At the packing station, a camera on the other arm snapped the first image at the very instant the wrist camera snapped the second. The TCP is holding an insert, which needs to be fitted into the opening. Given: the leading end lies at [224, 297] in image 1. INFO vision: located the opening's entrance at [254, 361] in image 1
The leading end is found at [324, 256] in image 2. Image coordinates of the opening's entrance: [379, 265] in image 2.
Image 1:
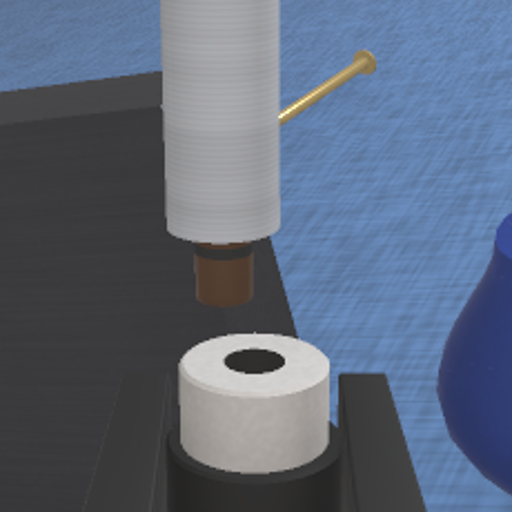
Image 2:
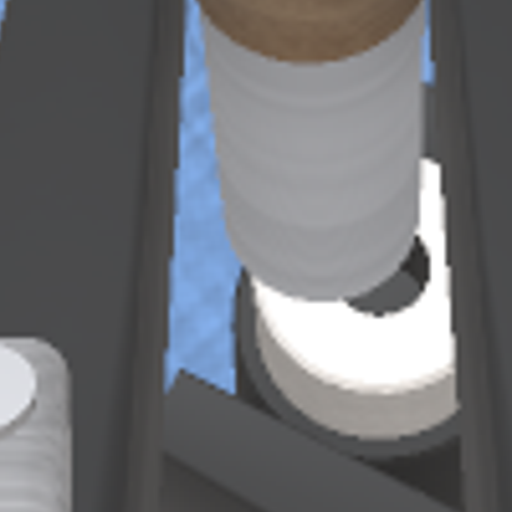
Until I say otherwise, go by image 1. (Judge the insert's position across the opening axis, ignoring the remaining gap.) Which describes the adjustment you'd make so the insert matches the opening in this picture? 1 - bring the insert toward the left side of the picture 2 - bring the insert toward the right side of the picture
2
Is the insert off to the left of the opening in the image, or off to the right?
It's off to the left.
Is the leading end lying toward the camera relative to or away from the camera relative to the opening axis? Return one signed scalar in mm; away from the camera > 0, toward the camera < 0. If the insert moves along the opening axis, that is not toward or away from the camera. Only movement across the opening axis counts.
2.2
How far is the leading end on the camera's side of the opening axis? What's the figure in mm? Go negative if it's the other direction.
-2.2
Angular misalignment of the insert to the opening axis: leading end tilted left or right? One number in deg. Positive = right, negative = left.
0
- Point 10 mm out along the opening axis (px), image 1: [254, 266]
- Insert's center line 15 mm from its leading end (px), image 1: [222, 150]
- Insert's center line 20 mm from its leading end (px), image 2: [317, 113]
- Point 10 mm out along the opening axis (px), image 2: [381, 200]
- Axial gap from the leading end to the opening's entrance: 6.0 mm
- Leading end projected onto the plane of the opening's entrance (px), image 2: [324, 294]
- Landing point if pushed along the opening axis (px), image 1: [224, 352]
